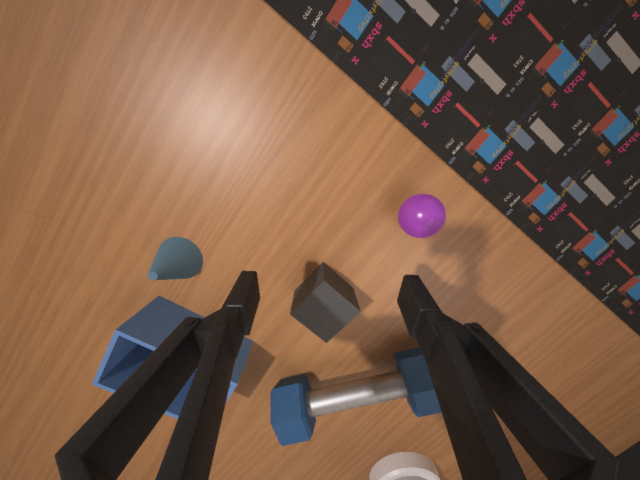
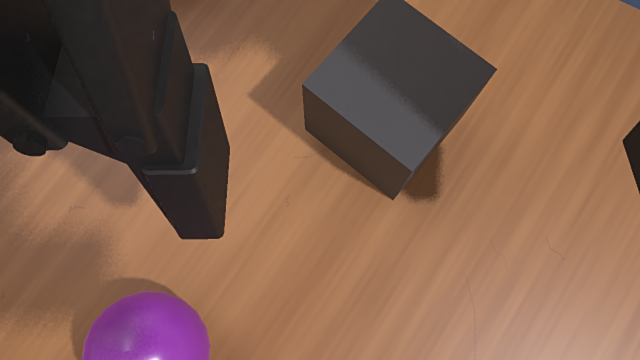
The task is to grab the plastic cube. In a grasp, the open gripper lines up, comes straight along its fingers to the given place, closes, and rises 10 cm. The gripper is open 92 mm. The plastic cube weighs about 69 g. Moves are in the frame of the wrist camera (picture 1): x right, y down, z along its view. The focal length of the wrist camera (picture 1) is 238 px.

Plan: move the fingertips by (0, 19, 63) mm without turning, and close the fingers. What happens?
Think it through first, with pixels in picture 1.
Open fingertips: (277, 293) and (377, 295)
Their height above the table: 22 mm
Way in: clear.
The fingers overlap it by 24 mm from their tips.
Width at the pads: 59 mm
Once gripped, the pads press on it head-on.
Weight: about 69 g
Center of mass: (324, 300)
The pads can hold that.
Answer: It's held firmly, and lifts cleanly.

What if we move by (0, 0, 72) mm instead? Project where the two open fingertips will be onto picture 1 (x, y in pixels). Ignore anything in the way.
(277, 270) and (374, 273)

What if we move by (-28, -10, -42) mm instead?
(175, 281) and (370, 286)
